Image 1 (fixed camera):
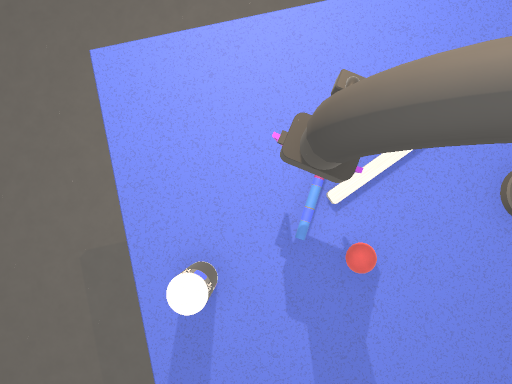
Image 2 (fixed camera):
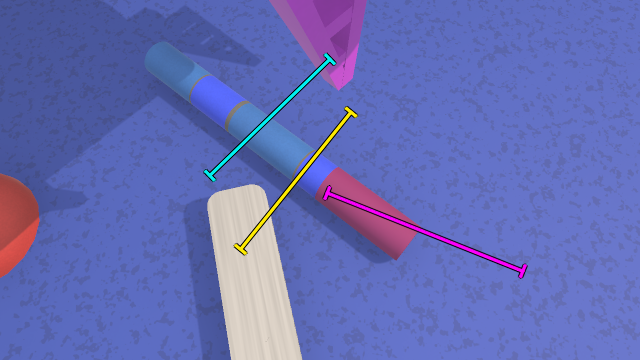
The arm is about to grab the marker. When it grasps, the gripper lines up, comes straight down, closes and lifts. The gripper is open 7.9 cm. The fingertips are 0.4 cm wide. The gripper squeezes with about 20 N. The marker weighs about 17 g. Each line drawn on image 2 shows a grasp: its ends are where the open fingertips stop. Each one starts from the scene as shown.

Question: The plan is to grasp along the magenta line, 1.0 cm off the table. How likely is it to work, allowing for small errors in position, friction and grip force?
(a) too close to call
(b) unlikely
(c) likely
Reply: b

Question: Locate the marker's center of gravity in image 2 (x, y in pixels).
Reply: (272, 142)

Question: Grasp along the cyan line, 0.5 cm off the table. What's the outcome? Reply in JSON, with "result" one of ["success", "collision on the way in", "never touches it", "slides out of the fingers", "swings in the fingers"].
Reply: {"result": "success"}
